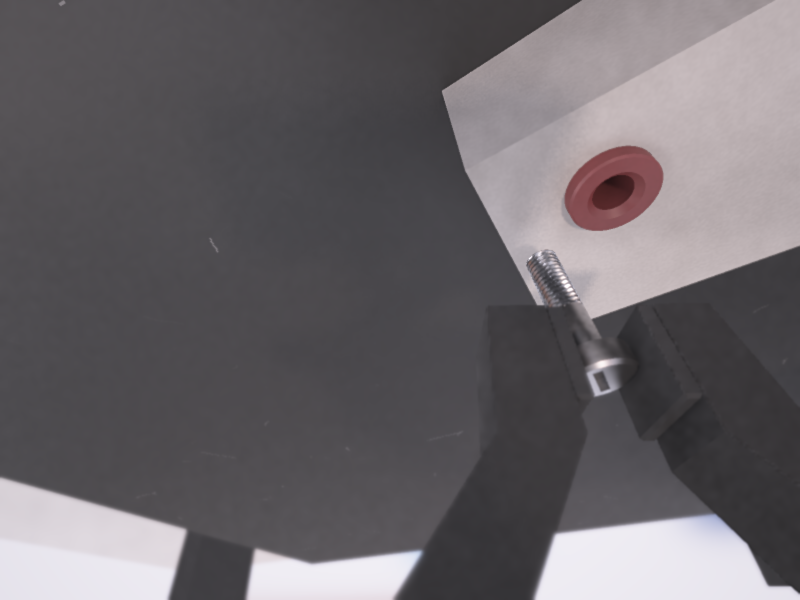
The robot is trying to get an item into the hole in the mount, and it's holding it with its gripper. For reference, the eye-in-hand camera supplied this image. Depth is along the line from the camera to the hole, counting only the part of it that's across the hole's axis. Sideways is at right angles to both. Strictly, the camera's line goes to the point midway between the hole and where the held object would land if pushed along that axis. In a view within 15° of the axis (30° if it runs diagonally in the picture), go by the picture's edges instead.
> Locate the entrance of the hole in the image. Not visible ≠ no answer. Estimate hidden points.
[615, 196]

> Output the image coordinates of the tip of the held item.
[540, 260]

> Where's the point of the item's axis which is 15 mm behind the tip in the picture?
[571, 321]

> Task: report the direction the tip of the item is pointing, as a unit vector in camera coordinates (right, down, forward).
[-0.12, -0.77, 0.63]

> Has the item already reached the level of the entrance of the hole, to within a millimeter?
no

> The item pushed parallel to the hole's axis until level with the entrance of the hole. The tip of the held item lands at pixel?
[535, 247]

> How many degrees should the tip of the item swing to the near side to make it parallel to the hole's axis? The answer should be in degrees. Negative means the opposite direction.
-5

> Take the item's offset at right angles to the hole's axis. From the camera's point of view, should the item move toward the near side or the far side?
Toward the near side.
